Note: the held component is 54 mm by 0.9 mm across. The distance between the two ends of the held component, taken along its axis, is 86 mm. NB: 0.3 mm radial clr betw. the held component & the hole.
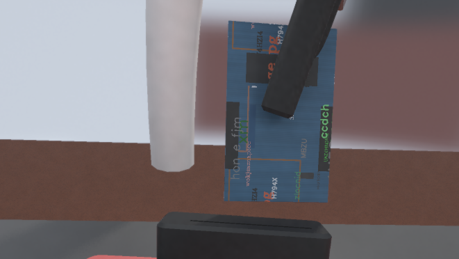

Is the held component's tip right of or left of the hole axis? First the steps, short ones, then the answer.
Tip at (276, 201), hole at (250, 224)
Gap along the axis ≈ 6.6 mm
Pushed straight in, it lands at (275, 214)
Its miss has a component of 23.9 px right
Scale that way ≈ 2.09 px/mm
Offset = 23.9 / 2.09 = 11.4 mm
Answer: right

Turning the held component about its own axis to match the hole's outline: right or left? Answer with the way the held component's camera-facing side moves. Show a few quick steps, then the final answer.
Across its tip, its midline runs from (226, 201) to (324, 202)
Matched to the hole, that would run from (226, 200) to (327, 203)
So it's rolled about 8° right
Answer: left

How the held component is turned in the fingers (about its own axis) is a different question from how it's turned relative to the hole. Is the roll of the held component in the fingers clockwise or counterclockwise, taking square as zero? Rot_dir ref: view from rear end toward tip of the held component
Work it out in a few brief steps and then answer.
Across its tip, its midline runs from (226, 201) to (324, 202)
Square in the fingers, that would run from (228, 199) to (329, 204)
So it's rolled about 24° counterclockwise
Answer: counterclockwise

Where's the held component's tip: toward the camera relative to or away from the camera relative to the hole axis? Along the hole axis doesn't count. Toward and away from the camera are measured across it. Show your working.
Tip at (276, 201), hole at (250, 224)
Gap along the axis ≈ 6.6 mm
Pushed straight in, it lands at (275, 214)
Its miss has a component of 12.3 px away from the camera
Scale that way ≈ 0.55 px/mm
Offset = 12.3 / 0.55 = 22.4 mm
Answer: away

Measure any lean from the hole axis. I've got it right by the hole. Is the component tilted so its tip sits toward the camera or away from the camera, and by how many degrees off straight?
Tip toward the camera, 6°

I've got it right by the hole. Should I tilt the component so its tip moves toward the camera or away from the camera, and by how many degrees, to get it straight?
Tip away from the camera, 6°

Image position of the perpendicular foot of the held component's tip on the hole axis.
(251, 210)
